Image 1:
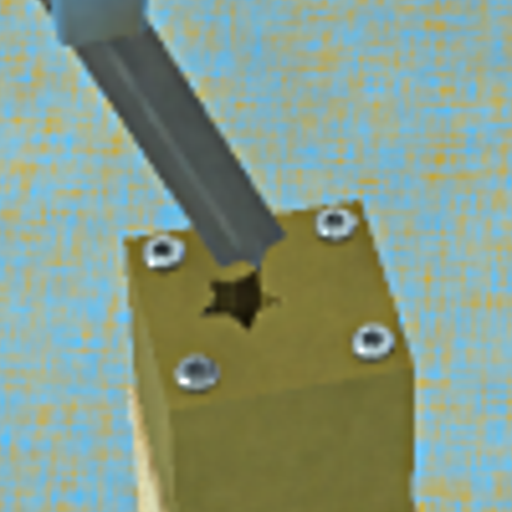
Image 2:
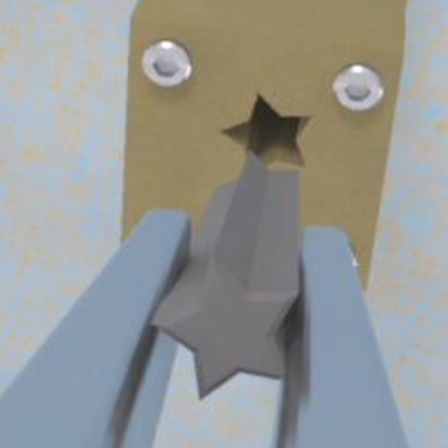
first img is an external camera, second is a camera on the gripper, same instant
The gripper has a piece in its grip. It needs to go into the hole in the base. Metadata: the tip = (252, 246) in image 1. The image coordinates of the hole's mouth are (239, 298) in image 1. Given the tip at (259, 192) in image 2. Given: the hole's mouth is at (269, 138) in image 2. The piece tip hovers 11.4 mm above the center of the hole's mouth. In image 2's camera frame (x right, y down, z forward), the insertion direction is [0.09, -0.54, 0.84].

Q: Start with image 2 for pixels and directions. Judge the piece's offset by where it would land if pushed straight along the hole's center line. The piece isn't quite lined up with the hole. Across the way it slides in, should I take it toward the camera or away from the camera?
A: toward

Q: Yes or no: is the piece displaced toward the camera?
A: No
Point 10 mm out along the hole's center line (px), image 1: (237, 254)
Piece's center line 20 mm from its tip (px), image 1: (199, 165)
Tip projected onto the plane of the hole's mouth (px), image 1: (254, 295)
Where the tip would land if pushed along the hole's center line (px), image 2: (267, 153)

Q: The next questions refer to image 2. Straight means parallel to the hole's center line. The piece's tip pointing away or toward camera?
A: away

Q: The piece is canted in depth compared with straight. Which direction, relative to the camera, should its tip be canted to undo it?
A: Toward the camera
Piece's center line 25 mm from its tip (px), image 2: (253, 219)
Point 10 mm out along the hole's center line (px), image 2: (262, 172)
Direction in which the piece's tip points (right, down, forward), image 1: [0.35, 0.54, 0.77]

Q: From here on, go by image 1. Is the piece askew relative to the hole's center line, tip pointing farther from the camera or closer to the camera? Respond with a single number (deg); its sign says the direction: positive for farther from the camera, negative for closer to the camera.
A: +2

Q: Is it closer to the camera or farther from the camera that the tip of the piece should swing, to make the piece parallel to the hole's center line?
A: Closer

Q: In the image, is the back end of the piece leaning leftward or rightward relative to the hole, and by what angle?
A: Leftward, 22°
